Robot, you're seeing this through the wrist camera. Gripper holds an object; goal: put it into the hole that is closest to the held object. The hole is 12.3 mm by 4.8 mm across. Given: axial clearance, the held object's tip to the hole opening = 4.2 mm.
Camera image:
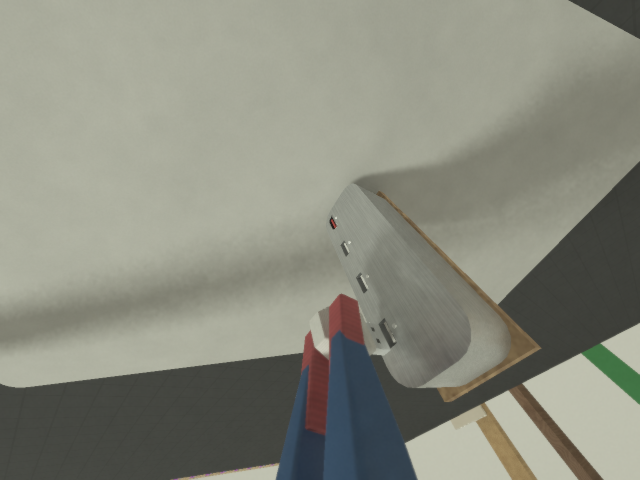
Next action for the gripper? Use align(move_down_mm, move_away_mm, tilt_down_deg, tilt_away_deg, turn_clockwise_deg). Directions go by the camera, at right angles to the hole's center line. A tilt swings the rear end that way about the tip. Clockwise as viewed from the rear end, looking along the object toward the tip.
align(-3.1, 0.6, 2, 3, 1)
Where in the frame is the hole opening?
[387, 332]
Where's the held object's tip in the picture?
[381, 339]
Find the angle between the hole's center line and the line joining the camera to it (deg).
42 degrees
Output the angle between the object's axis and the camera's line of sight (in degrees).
41 degrees
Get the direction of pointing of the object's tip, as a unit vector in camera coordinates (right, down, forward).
[0.81, 0.32, 0.48]
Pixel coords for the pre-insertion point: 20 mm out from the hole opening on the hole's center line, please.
[352, 328]
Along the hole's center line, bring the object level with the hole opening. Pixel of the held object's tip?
[388, 340]
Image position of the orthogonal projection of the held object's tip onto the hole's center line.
[380, 331]
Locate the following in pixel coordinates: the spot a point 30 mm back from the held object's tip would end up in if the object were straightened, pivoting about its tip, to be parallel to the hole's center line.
[323, 333]
